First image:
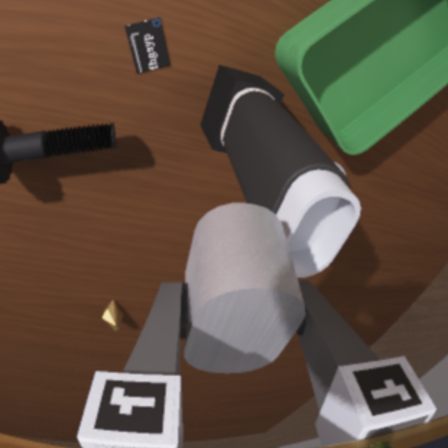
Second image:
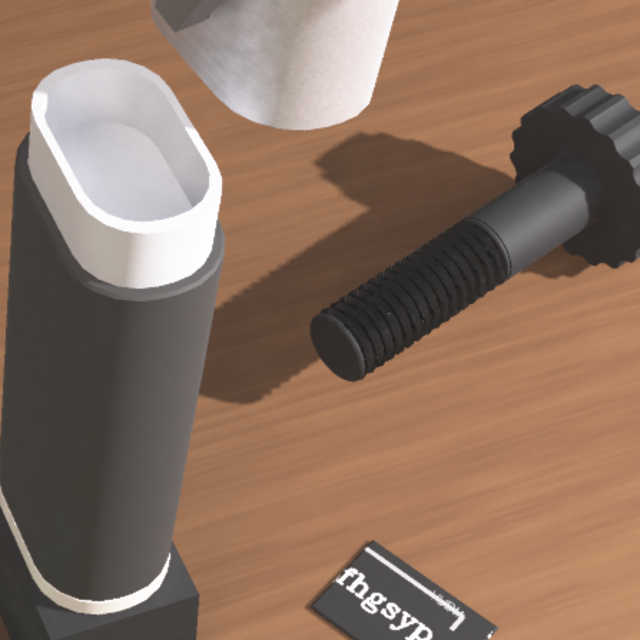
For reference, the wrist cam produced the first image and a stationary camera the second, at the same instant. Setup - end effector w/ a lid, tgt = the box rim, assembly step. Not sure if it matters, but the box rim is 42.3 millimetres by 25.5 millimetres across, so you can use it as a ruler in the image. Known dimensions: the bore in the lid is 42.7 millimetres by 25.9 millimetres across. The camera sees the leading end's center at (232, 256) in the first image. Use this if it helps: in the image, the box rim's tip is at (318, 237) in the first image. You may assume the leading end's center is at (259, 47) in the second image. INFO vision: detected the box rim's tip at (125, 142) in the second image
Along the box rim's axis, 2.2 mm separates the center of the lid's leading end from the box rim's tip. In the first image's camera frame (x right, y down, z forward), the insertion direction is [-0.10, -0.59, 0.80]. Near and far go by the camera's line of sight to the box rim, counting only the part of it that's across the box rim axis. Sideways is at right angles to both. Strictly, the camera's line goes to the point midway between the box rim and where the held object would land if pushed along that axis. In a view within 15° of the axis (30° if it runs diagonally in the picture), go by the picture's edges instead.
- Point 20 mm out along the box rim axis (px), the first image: (339, 276)
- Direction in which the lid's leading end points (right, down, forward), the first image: [0.00, -0.63, 0.78]
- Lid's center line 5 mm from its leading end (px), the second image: (265, 24)
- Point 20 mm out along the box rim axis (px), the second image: (135, 56)
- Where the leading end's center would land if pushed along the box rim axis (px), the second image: (258, 56)
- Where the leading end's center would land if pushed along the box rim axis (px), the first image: (231, 251)
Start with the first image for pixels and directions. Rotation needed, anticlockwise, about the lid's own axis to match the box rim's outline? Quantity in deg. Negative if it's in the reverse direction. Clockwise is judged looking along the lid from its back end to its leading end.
-7
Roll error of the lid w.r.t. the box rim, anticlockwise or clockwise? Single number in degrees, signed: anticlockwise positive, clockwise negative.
7
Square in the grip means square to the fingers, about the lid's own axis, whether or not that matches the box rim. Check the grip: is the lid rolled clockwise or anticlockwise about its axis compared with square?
Clockwise
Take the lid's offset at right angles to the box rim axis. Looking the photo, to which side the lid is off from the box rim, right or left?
Left
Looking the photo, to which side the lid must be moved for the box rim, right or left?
Right
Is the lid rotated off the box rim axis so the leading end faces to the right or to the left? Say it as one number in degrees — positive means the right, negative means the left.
6
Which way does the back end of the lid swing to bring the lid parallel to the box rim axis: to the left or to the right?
Right
